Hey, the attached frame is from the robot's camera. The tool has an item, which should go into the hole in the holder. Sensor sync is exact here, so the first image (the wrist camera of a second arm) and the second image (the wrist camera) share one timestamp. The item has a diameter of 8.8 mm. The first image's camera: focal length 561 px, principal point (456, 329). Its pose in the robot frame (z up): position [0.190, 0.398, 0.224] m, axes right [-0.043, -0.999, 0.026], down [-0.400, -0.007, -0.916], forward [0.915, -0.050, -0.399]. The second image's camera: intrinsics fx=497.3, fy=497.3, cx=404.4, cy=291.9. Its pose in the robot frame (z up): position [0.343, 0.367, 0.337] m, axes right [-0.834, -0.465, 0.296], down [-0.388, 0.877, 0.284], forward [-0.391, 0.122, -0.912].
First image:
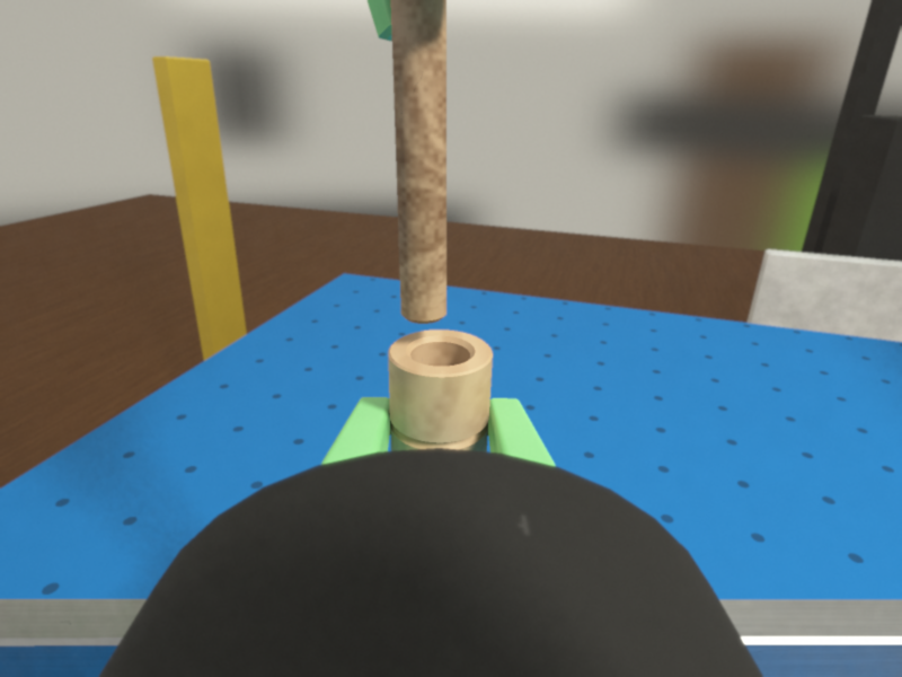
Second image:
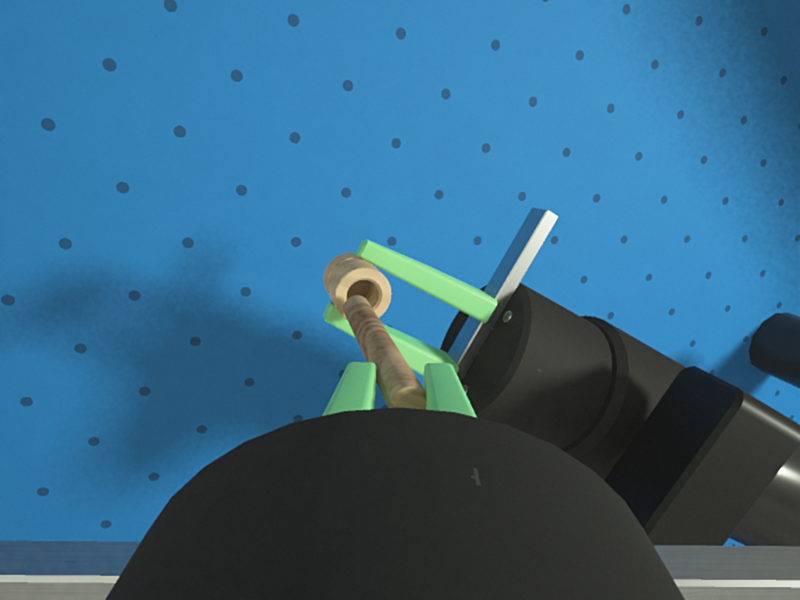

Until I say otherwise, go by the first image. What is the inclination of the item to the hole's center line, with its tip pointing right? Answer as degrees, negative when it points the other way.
+1
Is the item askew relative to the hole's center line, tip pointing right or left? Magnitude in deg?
1° right
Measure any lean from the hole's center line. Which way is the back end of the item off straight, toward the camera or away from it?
Away from the camera, by 2°.
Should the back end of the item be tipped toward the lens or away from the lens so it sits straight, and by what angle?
Toward the lens, 2°
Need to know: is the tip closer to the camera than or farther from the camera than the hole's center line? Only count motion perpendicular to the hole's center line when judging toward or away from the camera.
farther
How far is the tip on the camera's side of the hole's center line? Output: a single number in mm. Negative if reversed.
-2.7
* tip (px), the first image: (423, 317)
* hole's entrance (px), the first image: (440, 350)
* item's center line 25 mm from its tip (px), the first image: (421, 184)
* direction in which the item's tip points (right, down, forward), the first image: [-0.01, 0.93, 0.38]
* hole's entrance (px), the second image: (363, 296)
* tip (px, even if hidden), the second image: (355, 307)
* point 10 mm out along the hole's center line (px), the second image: (370, 305)
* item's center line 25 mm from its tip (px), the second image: (371, 334)
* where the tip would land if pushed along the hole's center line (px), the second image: (352, 301)
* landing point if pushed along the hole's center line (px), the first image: (423, 344)
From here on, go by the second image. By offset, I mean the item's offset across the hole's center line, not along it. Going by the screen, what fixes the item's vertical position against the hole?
Bring it higher
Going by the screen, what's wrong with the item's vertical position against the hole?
It's low
